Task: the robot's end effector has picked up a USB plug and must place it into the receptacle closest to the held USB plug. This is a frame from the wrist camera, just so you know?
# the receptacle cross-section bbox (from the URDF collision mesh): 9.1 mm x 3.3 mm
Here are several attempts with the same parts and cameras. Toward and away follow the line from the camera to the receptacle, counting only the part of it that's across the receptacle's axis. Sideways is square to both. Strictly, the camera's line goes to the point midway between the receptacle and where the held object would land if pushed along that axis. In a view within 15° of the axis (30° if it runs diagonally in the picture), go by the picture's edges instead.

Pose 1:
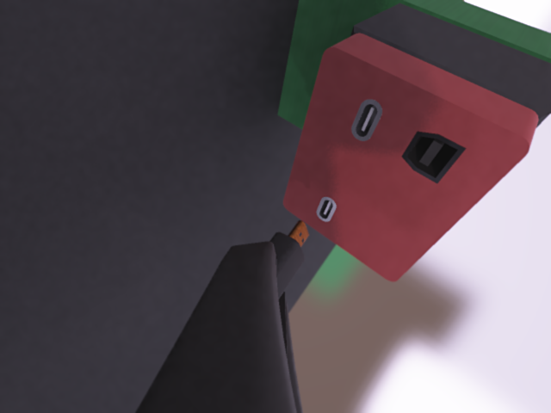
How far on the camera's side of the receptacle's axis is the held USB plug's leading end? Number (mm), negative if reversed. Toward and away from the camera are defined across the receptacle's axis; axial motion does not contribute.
+0.5

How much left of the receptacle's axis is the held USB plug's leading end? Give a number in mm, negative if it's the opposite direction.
+1.2

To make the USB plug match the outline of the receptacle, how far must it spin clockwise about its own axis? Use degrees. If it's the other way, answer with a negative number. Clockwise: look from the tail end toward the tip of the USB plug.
+18
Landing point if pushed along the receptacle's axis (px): [323, 206]

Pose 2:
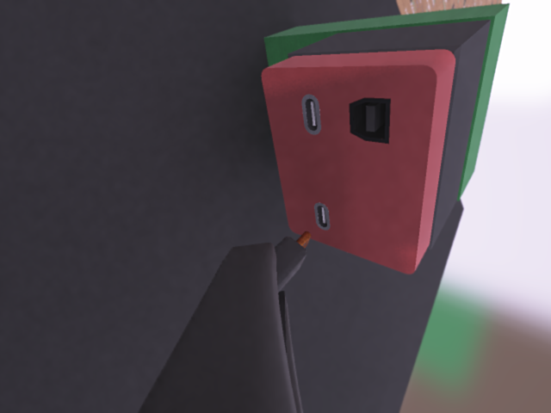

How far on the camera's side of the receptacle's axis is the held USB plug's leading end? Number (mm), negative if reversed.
-1.5

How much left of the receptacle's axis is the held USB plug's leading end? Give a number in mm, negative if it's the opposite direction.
-1.1

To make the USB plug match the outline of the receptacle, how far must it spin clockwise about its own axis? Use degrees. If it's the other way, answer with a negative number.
-26

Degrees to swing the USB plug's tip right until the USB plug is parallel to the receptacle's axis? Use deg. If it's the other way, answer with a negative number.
0
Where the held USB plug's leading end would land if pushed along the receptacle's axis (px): [322, 221]

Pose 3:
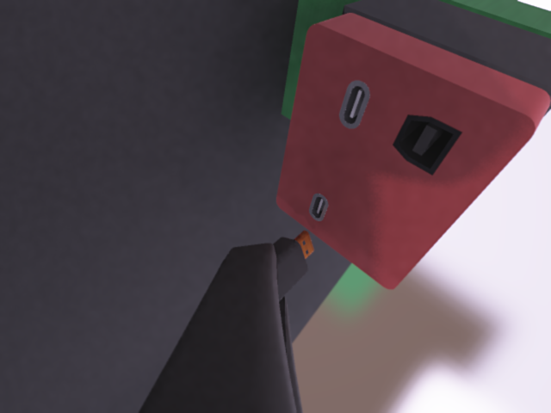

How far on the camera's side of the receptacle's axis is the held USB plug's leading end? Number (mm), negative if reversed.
-8.6

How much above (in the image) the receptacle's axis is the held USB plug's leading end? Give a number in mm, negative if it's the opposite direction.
-5.5

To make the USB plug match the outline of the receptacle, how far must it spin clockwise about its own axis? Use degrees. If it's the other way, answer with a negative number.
+33

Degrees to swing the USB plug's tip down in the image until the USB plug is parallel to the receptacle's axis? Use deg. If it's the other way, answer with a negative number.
0
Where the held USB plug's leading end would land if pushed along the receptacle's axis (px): [318, 231]

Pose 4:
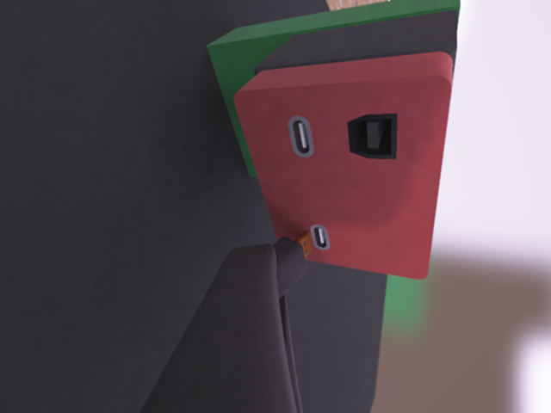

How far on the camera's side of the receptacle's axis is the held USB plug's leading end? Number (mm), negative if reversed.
-2.6

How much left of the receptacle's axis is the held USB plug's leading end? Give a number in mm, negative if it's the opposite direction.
+2.9

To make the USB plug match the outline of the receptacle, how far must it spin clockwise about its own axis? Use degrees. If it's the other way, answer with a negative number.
0

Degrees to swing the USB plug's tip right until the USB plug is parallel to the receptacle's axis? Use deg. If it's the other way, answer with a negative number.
-19
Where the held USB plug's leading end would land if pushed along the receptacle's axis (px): [309, 238]

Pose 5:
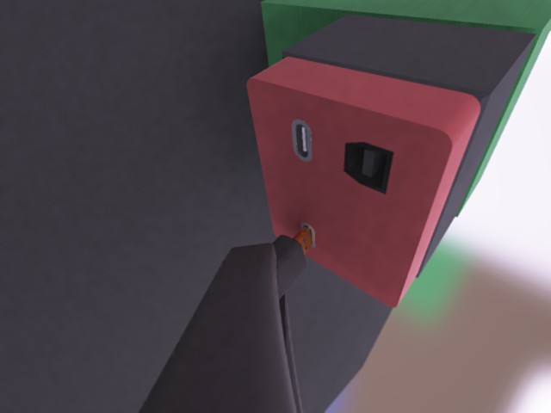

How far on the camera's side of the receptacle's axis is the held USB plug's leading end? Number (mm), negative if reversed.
+0.2

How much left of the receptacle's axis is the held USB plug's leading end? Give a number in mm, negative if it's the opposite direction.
-0.3

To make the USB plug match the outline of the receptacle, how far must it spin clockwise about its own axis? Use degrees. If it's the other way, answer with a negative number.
+10

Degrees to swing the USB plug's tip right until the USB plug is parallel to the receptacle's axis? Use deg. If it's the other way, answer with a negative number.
0
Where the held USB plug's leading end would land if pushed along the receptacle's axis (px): [308, 235]
